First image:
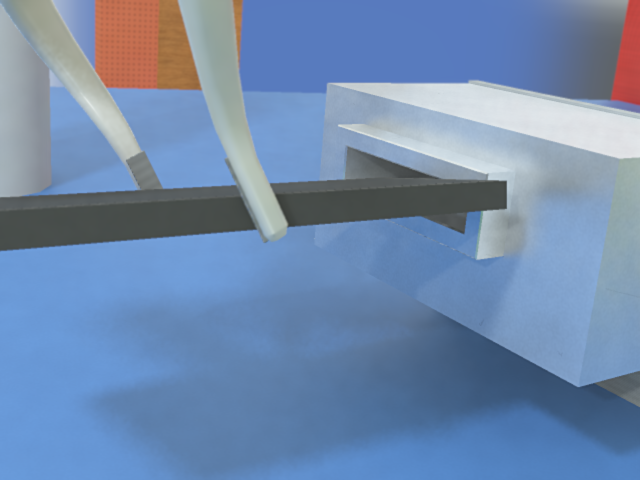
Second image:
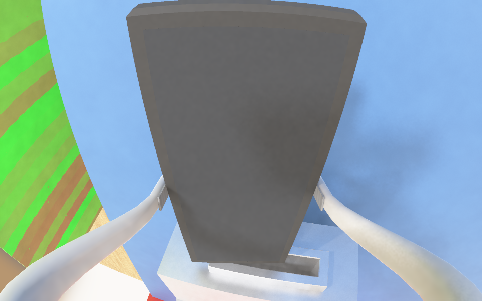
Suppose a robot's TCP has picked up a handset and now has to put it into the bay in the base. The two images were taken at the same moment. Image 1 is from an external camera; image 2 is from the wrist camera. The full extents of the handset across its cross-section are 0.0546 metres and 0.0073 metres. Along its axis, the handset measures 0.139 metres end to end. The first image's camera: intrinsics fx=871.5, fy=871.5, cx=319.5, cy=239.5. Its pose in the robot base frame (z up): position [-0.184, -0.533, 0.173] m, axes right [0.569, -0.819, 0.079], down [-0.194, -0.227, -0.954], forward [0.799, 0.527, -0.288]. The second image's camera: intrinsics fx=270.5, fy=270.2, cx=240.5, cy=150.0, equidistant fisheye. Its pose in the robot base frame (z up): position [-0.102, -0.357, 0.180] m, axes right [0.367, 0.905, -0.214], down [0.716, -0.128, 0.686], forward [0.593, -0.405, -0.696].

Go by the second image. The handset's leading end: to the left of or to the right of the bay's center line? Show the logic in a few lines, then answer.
Tip at (238, 258), bay at (271, 260)
Gap along the axis ≈ 0.6 mm
Pushed straight in, it lands at (238, 259)
Its miss has a component of 32.8 px left
Scale that way ≈ 1.67 px/mm
Offset = 32.8 / 1.67 = 19.6 mm
Final answer: left
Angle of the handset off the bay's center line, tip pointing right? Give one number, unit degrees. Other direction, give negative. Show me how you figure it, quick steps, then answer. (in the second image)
Tip at (238, 258)
50 mm back along its center line: (239, 217)
If it were straight, that would be at (238, 216)
The difference has a component of 1.9 px right
At about 2.26 px/mm, that's 1.9 / 2.26 = 0.8 mm
Its tail end leans asin(0.8 / 50) = 1° that way, so its tip points left
Final answer: -1
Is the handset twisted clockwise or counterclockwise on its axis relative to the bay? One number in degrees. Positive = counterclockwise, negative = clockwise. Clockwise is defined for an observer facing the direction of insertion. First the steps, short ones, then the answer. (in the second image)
Across its tip, its midline runs from (194, 257) to (281, 258)
Matched to the bay, that would run from (196, 249) to (280, 266)
So it's rolled about 12° counterclockwise
Final answer: 12
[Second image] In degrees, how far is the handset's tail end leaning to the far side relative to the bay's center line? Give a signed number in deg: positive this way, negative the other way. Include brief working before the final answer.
If it were straight, the handset would be seen about 22° from end-on
It's seen about 22° from end-on
Its tail end leans 22 - 22 = 0°
Final answer: 0
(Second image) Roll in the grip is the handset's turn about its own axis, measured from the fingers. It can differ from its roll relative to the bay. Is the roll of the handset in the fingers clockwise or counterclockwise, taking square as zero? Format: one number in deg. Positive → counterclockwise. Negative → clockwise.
0
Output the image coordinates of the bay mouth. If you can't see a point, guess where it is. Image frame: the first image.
(399, 185)
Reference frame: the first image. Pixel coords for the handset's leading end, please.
(441, 191)
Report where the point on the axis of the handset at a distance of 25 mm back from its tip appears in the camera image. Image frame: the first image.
(369, 196)
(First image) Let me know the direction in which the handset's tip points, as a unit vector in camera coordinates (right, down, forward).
[0.85, -0.08, 0.52]
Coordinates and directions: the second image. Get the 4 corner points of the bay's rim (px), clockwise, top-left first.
(225, 242), (319, 258), (318, 276), (220, 259)
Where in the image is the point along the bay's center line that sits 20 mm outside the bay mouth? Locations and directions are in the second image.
(274, 246)
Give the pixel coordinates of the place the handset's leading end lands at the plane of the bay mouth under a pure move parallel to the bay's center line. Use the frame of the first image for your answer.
(443, 191)
